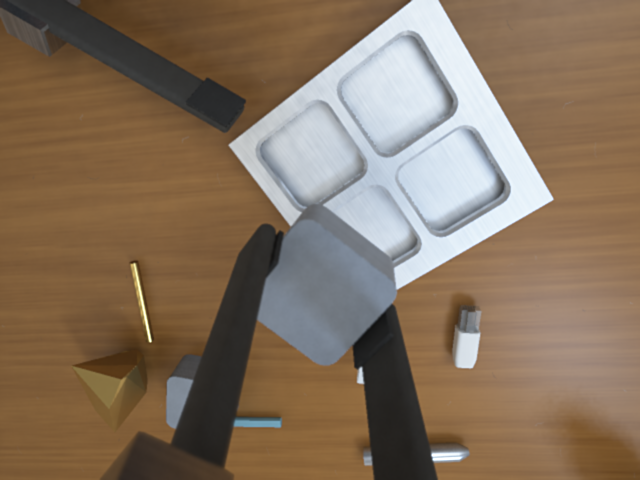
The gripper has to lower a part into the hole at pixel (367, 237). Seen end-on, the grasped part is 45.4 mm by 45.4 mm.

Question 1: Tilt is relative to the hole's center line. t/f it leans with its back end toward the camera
true

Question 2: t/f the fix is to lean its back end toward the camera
false

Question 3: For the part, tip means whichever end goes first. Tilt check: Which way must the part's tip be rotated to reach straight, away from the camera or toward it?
The tip must be rotated 3° toward the camera.

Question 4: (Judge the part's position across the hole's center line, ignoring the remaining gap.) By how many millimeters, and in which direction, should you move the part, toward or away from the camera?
9.2 mm away from the camera

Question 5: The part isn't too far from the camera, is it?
No, it isn't.

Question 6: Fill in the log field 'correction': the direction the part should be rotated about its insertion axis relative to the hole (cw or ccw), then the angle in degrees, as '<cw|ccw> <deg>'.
cw 17

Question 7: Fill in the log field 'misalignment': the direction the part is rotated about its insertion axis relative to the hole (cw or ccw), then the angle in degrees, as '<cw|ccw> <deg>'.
ccw 17

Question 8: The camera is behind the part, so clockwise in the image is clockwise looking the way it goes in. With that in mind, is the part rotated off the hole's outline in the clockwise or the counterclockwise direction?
It's rotated off in the counterclockwise direction.

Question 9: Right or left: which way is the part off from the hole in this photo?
It's off to the left.

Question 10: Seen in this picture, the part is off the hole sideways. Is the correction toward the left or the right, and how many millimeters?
Toward the right, 19.6 mm

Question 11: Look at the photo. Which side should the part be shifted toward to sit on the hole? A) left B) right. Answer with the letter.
B
